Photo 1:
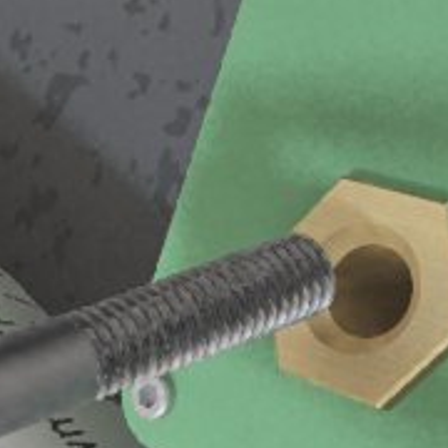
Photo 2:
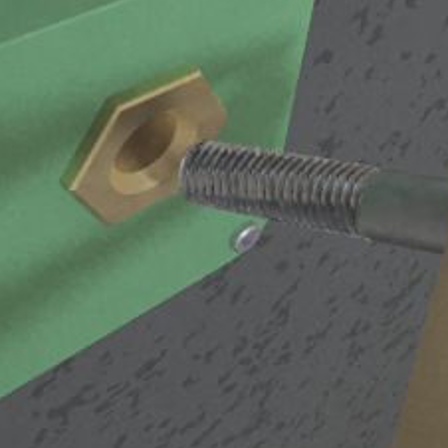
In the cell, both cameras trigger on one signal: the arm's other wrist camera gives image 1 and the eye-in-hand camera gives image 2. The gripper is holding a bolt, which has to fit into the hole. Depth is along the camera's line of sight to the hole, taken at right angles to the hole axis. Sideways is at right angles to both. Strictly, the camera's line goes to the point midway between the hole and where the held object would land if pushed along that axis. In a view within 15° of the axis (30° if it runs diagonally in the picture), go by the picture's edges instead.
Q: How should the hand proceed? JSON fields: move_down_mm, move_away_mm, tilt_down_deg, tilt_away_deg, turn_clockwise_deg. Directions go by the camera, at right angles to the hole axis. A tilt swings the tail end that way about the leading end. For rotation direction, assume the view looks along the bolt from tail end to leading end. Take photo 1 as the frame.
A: {"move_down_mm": 0.1, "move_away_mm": -2.2, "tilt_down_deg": -27, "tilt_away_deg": -10, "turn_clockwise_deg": 0}
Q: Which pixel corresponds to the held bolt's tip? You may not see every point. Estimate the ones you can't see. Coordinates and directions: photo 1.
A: (305, 273)
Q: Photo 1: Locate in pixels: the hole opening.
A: (358, 288)
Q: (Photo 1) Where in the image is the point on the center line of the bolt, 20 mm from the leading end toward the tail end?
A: (129, 338)
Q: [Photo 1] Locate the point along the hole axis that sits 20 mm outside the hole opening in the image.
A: (228, 254)
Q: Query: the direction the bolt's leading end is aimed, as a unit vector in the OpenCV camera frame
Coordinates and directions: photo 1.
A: [0.87, -0.29, 0.41]
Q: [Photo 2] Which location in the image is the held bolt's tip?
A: (201, 171)
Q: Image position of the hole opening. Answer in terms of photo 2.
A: (155, 151)
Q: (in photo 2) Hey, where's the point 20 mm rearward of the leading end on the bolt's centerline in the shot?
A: (336, 196)
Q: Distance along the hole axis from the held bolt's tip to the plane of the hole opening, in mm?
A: 5 mm
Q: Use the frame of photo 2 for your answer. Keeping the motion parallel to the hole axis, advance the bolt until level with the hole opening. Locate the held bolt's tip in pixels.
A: (170, 144)
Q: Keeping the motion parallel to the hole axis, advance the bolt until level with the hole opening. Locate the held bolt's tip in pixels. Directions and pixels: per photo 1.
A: (338, 281)
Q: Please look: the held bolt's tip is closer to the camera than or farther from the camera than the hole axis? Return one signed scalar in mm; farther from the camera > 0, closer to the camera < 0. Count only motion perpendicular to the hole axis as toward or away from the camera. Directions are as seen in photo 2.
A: 1
